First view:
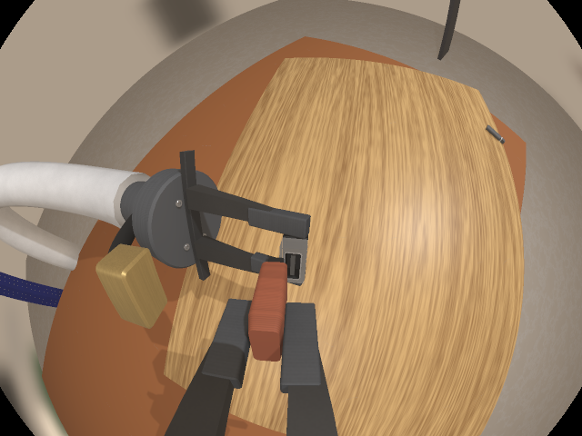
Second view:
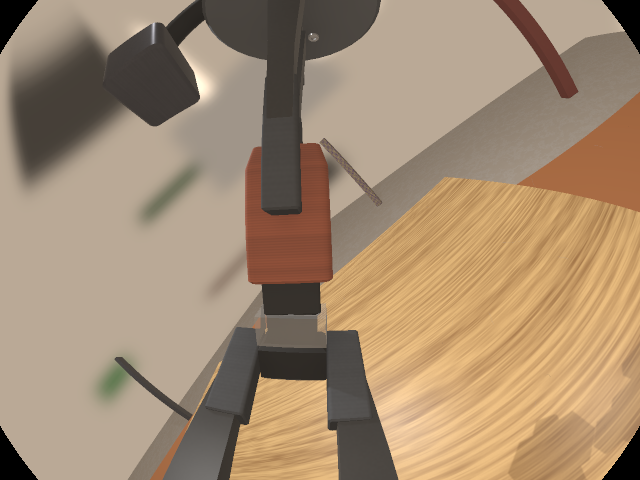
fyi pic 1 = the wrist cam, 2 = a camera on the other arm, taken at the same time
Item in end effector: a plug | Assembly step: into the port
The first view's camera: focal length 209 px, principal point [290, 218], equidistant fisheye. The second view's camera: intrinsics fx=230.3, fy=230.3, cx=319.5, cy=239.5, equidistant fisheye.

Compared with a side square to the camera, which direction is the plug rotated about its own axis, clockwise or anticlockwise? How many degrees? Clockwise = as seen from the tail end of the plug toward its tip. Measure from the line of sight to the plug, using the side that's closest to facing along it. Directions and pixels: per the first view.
Anticlockwise, 8 degrees
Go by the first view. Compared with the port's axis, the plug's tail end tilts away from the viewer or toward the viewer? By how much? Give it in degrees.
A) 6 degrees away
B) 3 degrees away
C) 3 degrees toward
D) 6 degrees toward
C
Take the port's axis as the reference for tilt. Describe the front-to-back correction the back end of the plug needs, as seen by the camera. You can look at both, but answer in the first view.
Leaning away from the camera
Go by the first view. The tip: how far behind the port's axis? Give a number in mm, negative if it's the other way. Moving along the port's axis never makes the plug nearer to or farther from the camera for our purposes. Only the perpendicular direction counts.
2
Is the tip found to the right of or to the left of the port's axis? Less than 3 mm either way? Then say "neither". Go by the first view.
Left
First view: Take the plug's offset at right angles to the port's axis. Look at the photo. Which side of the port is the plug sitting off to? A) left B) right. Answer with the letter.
A
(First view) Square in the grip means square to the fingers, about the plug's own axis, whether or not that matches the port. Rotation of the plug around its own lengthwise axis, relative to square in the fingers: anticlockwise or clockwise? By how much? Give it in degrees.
0 degrees
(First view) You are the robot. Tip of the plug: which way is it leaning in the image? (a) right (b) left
b
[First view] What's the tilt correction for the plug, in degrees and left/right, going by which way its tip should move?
4° right
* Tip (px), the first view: [276, 270]
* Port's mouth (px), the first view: [292, 266]
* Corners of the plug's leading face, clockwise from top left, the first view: [268, 256], [284, 257], [284, 282], [269, 282]
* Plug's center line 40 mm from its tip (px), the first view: [266, 337]
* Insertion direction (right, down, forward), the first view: [0.10, -0.39, 0.91]
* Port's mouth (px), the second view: [292, 310]
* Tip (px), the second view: [293, 310]
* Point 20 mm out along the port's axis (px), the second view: [290, 245]
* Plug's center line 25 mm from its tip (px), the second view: [288, 219]
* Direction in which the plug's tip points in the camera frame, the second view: [0.04, 1.00, 0.01]
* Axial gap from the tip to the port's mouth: 3 mm
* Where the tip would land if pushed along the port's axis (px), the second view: [293, 319]
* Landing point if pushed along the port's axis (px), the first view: [277, 267]
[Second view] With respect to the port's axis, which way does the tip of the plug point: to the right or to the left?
Right
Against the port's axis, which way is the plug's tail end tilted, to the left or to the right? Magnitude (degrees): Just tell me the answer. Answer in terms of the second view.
Left, 2 degrees
